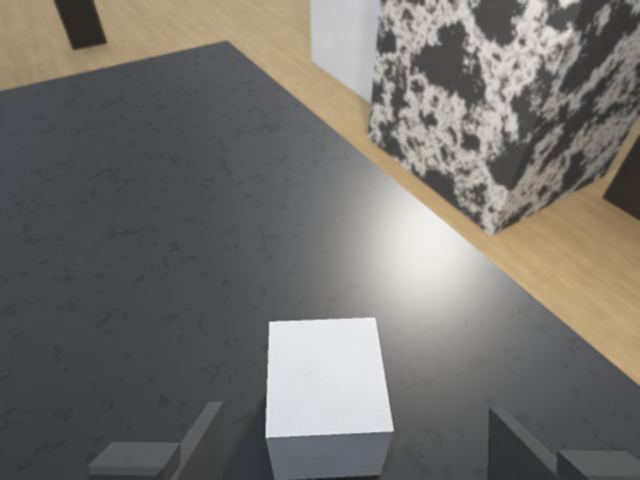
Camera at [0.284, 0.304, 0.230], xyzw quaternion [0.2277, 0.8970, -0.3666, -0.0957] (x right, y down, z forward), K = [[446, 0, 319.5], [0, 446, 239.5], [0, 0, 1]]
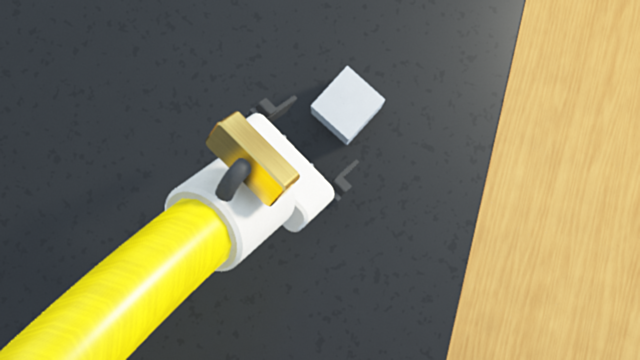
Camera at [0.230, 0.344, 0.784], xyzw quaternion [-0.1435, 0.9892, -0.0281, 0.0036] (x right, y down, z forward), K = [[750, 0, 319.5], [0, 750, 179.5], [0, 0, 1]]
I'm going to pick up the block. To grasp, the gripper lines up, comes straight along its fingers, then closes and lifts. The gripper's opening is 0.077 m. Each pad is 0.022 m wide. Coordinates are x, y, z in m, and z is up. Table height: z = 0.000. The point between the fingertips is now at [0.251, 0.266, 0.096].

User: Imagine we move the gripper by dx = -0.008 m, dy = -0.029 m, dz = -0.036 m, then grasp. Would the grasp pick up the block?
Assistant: No.

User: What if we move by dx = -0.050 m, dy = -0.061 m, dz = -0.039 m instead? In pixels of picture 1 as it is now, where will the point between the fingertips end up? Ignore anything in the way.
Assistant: [372, 304]

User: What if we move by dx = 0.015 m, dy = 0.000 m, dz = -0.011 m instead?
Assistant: [310, 478]

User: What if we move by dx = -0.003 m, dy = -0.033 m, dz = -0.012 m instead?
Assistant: [309, 365]

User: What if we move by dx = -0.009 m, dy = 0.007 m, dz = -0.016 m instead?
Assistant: [387, 465]

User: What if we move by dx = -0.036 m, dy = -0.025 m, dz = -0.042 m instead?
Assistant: [389, 382]

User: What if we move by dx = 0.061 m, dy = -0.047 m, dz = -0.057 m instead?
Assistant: [155, 461]
